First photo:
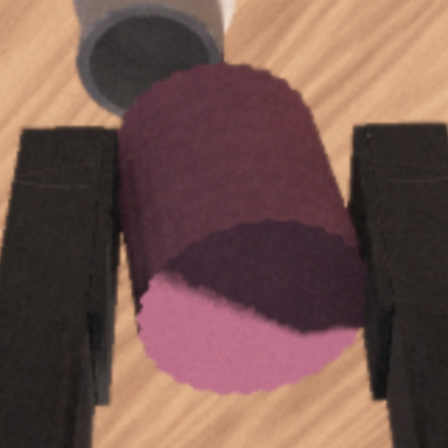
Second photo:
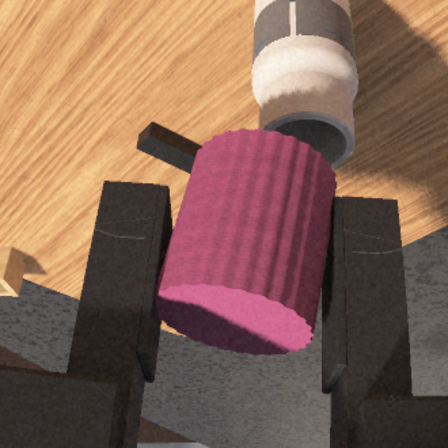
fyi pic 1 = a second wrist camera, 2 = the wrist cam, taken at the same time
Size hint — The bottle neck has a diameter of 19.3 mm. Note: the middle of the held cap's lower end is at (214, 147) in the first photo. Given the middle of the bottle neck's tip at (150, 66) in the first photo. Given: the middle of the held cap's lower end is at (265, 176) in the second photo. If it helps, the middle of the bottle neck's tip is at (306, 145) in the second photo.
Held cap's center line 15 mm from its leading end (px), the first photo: (234, 226)
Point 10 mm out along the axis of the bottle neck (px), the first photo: (147, 112)
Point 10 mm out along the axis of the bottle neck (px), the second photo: (307, 187)
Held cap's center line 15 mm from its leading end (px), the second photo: (248, 247)
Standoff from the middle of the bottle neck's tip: 11.4 mm
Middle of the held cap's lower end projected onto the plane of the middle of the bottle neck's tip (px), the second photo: (266, 127)
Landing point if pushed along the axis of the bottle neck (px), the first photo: (213, 94)

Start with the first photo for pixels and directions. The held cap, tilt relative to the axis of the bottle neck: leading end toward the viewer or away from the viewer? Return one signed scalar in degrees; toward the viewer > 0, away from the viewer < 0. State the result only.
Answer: -0.7

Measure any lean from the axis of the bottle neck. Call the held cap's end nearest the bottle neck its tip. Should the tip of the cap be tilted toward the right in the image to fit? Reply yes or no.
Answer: yes

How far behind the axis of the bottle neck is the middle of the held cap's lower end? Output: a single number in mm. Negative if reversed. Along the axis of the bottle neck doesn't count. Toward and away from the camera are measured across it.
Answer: +4.2

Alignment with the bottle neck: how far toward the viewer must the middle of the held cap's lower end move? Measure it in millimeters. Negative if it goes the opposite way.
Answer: +4.2

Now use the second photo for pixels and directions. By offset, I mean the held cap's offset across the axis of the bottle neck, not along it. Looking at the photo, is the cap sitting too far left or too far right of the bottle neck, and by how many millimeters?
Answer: Too far left, 7.7 mm
